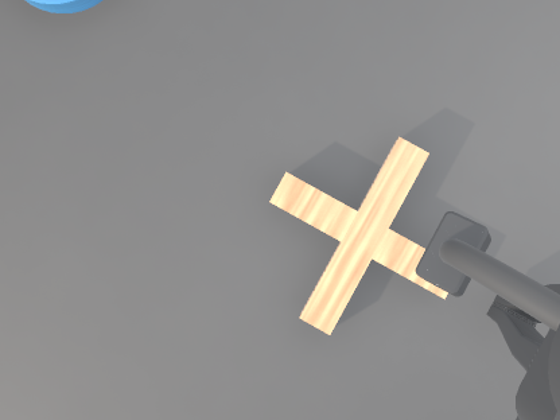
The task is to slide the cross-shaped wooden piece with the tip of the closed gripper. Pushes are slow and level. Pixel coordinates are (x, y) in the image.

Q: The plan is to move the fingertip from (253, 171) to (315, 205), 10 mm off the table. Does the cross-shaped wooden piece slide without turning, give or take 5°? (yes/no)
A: yes
